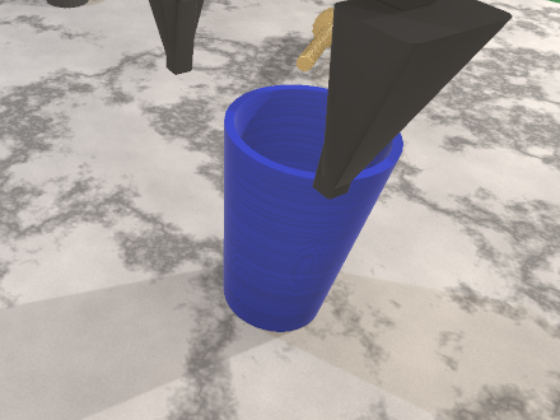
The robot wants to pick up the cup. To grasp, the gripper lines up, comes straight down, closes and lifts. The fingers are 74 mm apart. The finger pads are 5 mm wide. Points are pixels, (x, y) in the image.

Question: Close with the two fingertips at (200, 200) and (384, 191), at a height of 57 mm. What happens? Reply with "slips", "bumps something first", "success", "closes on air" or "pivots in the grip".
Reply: success
